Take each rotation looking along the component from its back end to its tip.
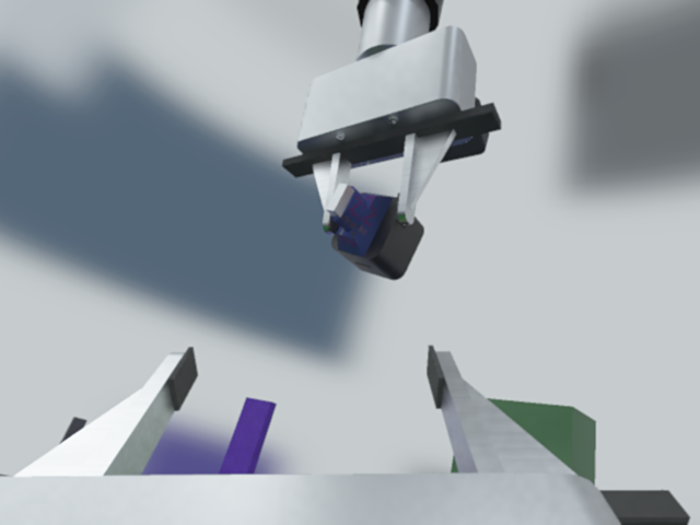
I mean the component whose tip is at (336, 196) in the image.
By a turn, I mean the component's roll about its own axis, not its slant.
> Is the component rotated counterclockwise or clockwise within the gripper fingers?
counterclockwise
